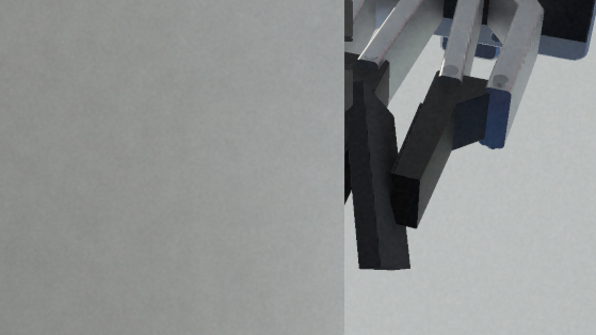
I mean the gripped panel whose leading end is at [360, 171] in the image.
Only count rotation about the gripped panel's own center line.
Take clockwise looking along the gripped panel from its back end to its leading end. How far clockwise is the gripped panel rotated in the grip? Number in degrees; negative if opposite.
+19.8
